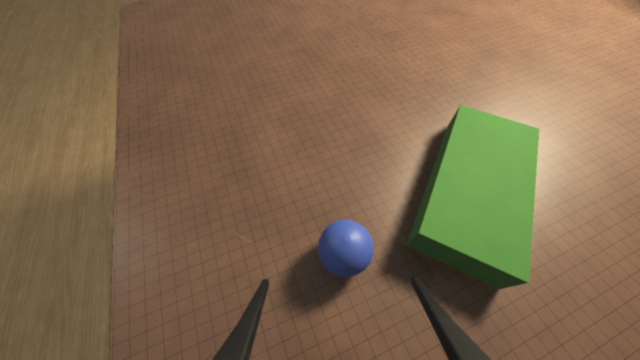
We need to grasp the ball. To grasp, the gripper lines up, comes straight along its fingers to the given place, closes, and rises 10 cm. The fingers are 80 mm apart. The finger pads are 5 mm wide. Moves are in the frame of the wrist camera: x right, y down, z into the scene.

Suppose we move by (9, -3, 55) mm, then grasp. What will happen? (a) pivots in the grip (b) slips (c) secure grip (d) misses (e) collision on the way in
c
